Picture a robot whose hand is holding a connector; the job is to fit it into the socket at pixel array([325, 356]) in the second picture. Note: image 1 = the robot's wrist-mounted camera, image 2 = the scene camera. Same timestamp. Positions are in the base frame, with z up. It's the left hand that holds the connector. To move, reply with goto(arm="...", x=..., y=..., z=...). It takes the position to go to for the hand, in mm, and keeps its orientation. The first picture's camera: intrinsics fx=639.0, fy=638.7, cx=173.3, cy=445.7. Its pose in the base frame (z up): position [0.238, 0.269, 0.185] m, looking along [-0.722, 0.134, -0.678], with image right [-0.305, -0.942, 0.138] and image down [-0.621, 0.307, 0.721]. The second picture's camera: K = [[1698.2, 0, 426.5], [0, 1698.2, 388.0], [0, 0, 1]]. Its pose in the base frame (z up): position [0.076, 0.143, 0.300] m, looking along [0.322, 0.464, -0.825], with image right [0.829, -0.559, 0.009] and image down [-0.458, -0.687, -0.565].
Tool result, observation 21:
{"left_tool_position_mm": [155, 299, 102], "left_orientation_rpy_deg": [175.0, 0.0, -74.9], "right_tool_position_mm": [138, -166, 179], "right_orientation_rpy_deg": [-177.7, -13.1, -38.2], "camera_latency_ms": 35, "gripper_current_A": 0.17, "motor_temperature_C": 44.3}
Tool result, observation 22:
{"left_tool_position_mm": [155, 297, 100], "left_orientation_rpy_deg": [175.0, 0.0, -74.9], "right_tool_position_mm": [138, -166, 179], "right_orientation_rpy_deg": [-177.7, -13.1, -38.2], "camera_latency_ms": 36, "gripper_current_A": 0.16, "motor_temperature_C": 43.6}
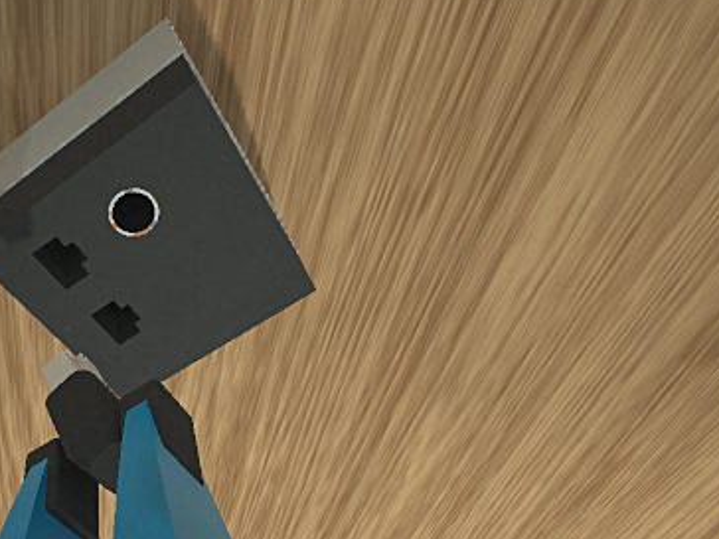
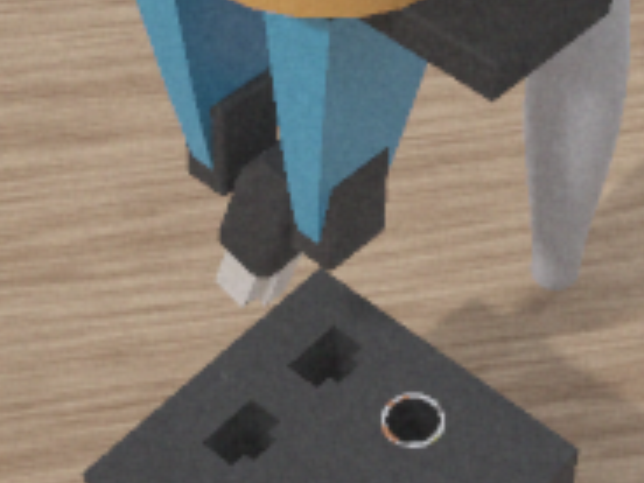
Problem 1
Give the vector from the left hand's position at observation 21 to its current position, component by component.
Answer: [0, -2, -2]

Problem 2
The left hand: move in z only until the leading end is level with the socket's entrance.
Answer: goto(arm="left", x=155, y=297, z=73)
